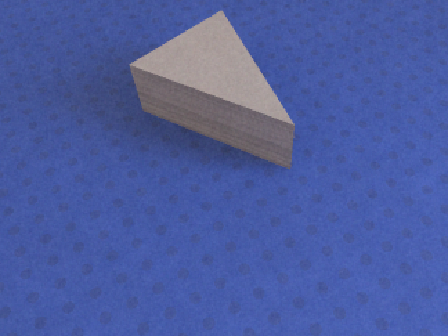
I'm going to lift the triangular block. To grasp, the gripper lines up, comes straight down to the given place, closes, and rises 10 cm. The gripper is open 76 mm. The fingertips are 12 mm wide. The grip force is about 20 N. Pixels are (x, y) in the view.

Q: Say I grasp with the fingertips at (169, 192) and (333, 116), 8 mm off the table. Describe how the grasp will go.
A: It's held firmly, and lifts cleanly.
